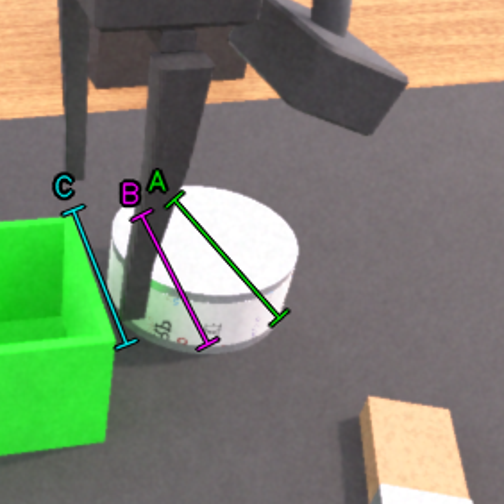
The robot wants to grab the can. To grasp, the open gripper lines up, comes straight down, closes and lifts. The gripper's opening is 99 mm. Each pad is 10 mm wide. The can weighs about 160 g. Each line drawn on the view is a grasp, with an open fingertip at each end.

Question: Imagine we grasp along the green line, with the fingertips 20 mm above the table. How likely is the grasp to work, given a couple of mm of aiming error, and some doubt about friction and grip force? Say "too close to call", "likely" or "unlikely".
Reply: likely
